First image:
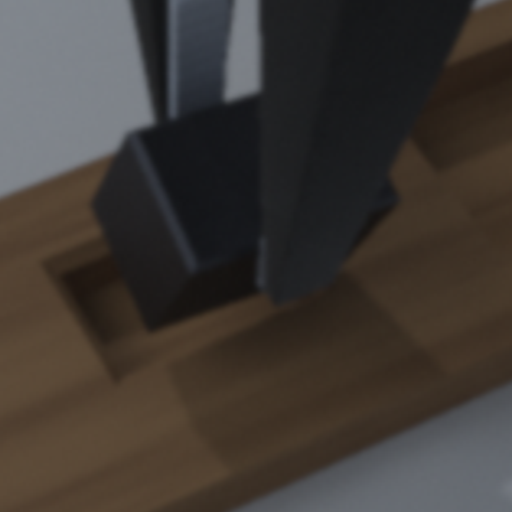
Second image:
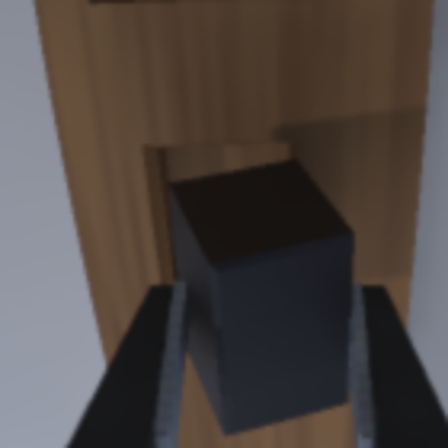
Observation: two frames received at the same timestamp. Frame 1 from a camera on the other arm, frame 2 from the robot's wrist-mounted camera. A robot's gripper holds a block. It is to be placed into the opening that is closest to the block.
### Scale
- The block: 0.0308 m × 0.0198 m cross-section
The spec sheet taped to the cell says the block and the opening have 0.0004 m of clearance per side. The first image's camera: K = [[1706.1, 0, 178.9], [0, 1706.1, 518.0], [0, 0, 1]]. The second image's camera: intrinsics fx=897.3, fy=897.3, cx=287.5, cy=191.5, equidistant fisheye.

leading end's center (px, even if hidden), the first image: [216, 237]
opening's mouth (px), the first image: [188, 275]
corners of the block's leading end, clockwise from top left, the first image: [95, 210], [279, 150], [332, 263], [149, 329]
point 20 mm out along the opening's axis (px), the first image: [190, 182]
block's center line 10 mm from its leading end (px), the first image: [237, 208]
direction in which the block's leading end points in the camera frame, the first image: [-0.26, 0.24, 0.94]
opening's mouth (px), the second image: [225, 230]
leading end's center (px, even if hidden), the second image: [236, 253]
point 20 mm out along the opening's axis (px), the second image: [218, 314]
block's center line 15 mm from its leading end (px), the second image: [267, 309]
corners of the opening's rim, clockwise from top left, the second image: [155, 153], [285, 151], [288, 298], [174, 299]
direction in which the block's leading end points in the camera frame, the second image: [-0.34, -0.47, 0.81]
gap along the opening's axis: 9.4 mm
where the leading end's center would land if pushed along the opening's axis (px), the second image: [239, 216]
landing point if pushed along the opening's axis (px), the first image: [214, 279]
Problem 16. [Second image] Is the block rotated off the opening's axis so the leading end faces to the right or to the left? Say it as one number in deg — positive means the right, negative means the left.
-19.3
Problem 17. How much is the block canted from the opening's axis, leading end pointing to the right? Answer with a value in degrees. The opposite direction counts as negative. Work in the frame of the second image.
-19.3
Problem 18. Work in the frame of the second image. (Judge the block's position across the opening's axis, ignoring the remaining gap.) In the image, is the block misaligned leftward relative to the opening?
No
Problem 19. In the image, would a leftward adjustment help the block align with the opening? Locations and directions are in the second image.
Yes
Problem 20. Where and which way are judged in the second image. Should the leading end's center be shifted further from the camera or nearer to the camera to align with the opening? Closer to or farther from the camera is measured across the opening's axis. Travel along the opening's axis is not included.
further
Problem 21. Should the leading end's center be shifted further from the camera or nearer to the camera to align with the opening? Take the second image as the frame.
further
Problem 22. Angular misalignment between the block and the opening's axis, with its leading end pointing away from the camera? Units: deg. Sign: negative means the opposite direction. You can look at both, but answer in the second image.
8.3
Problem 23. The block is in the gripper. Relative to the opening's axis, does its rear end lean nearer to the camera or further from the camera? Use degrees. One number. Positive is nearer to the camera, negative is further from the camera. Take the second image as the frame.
8.3
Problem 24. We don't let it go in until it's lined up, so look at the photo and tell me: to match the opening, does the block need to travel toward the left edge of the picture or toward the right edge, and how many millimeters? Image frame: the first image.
Toward the left edge, 3.8 mm
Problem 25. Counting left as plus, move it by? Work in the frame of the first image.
3.8 mm
